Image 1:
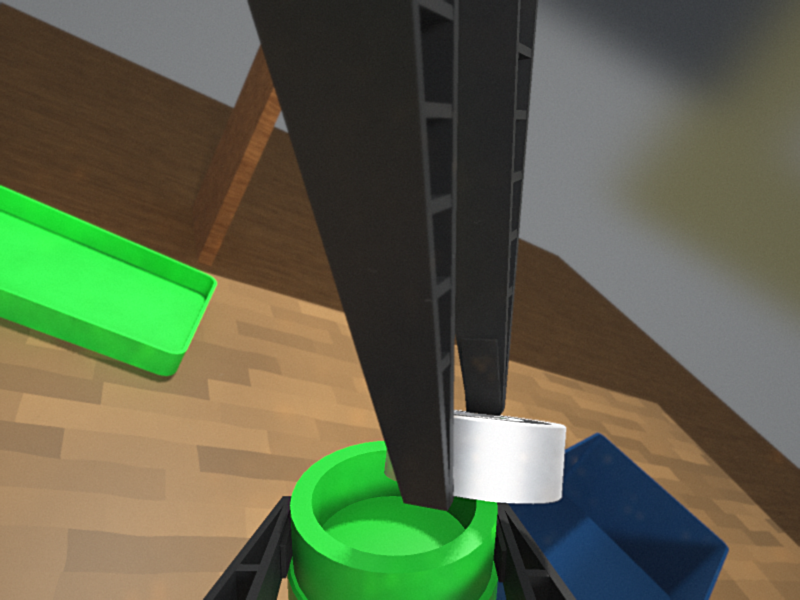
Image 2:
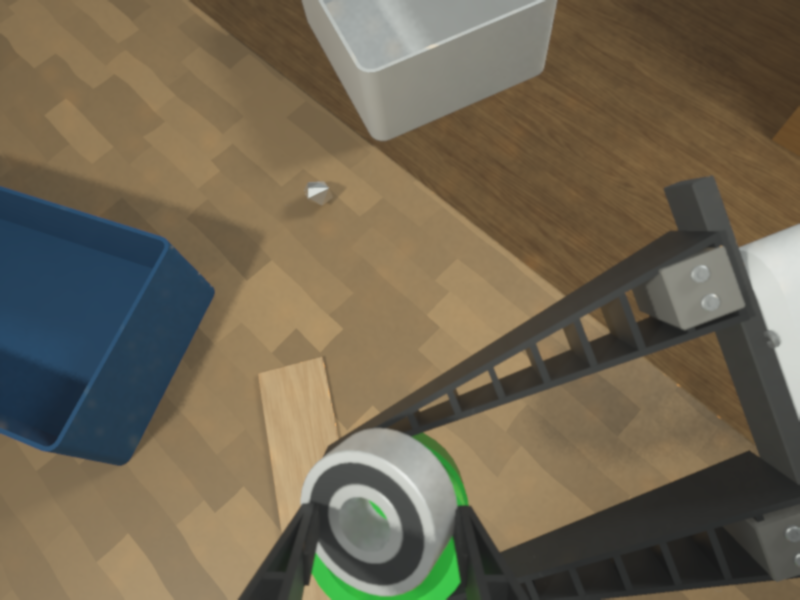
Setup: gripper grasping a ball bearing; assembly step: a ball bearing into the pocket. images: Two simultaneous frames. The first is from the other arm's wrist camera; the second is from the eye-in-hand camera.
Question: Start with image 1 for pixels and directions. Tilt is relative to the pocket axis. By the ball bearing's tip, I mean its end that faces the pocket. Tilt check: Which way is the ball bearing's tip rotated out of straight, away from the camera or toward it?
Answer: The tip is rotated 27° toward the camera.
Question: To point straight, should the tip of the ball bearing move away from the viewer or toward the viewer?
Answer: away
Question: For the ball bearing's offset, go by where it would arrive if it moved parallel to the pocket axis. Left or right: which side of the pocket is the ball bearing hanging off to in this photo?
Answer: right
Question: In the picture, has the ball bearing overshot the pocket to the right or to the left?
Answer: It has overshot to the right.
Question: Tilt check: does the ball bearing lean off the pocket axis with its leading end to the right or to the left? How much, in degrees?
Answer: 3 deg left
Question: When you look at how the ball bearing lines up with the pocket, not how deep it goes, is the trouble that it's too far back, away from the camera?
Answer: No
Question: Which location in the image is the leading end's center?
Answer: [470, 482]
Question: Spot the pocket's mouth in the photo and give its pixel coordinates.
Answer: [394, 495]
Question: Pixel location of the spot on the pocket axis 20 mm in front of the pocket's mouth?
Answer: [395, 421]
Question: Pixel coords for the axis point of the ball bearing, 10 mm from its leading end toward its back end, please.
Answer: [475, 436]
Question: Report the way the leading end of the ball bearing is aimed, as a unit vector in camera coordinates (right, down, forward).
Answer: [-0.11, 0.98, -0.15]
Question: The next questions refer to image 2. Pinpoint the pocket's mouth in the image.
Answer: [388, 542]
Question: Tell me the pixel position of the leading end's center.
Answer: [390, 496]
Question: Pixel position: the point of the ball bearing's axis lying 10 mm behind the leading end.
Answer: [373, 514]
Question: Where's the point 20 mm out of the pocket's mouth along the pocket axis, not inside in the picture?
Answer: [388, 583]
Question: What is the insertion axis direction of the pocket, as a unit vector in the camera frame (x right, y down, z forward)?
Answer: [-0.01, -0.10, 0.99]
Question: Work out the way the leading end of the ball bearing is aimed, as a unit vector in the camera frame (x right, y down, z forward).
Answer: [0.43, -0.17, 0.89]
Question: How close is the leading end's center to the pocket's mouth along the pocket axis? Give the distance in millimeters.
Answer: 9.5 mm
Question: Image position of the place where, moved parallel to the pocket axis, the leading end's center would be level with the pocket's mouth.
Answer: [390, 481]
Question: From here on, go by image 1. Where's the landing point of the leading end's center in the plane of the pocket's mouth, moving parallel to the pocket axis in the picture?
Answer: [468, 518]
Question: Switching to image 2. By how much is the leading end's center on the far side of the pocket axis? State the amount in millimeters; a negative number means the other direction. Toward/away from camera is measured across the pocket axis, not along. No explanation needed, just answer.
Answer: -18.5
